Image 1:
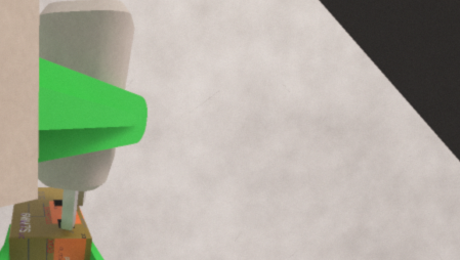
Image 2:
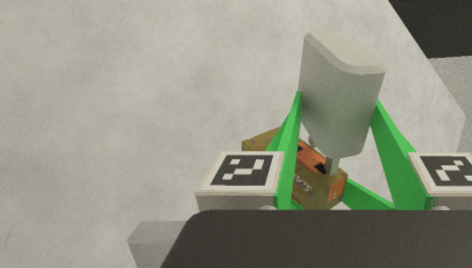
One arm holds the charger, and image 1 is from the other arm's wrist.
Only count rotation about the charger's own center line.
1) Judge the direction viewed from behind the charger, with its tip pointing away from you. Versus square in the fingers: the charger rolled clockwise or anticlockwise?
Anticlockwise
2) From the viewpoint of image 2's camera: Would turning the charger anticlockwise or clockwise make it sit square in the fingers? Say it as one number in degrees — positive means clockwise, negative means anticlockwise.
24
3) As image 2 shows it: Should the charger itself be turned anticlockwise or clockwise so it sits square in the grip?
Clockwise
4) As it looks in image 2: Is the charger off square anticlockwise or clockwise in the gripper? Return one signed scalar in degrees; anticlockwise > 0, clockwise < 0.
24
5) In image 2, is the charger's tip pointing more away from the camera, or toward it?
Away
